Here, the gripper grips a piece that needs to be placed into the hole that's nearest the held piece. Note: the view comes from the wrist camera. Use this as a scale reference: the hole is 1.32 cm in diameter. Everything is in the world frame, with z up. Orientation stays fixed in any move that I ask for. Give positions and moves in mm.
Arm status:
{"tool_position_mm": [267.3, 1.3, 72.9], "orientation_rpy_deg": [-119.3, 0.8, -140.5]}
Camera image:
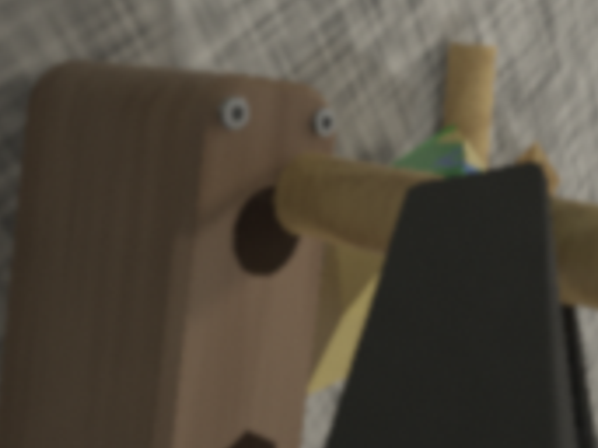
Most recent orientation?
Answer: [-119.3, 0.8, -140.5]
